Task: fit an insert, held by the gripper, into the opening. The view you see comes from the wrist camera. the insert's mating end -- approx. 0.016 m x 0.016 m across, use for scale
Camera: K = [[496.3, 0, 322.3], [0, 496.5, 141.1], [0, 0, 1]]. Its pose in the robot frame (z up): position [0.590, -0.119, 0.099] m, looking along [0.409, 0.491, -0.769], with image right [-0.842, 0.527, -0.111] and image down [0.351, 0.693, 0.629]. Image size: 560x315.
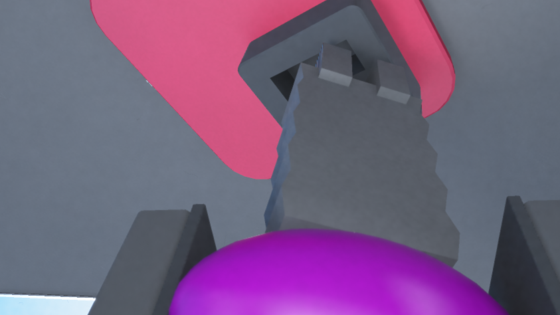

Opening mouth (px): [330, 93]
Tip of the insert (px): [349, 88]
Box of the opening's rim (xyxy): [271, 43, 388, 136]
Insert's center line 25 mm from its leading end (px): [352, 164]
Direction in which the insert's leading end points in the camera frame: [0.03, -0.56, 0.83]
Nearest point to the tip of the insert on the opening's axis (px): [329, 98]
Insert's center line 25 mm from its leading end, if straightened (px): [338, 175]
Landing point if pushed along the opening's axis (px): [350, 83]

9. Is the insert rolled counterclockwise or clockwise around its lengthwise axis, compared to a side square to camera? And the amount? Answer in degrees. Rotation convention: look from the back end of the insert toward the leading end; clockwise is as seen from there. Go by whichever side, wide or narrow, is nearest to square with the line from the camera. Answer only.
21 degrees clockwise

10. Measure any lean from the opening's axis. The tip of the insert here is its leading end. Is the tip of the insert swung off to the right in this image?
No.

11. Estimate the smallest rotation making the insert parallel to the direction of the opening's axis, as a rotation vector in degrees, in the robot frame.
[-2, 7, 0]

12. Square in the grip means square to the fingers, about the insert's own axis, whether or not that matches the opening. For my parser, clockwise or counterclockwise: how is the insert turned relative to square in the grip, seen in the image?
clockwise

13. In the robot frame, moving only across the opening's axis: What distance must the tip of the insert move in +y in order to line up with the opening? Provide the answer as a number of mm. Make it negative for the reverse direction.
0.1

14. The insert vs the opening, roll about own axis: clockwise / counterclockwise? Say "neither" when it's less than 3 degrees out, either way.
Counterclockwise

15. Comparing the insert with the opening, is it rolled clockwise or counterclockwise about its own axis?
Counterclockwise

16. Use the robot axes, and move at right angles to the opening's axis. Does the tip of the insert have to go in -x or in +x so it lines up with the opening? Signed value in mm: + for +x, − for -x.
4.8

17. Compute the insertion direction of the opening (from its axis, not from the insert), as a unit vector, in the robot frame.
[0.00, 0.00, -1.00]

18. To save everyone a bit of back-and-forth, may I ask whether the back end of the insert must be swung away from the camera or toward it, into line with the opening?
Away

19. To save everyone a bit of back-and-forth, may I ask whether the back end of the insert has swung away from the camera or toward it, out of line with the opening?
Toward

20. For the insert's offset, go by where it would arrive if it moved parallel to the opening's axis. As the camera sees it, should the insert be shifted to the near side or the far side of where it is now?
the far side

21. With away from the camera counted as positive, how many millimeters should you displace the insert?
3.0 mm
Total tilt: 7 degrees
